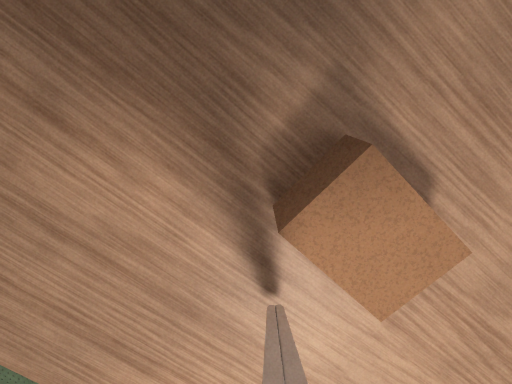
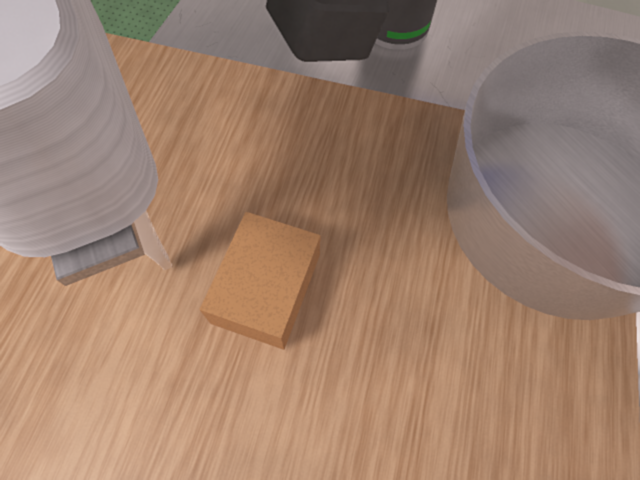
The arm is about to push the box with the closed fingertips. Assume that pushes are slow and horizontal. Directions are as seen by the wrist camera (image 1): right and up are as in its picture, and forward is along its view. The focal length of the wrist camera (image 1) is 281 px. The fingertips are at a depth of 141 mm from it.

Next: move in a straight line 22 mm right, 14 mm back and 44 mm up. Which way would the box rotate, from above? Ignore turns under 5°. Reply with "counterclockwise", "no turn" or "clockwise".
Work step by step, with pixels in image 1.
The push goes from [275, 307] to [325, 223].
In image 1, it goes mostly up.
The center of mass is at [362, 226]. Projected to the push's height, it's at [356, 219].
The push's line passes left of the center of mass.
Pushing up, left of the center of mass, turns it clockwise.
Answer: clockwise
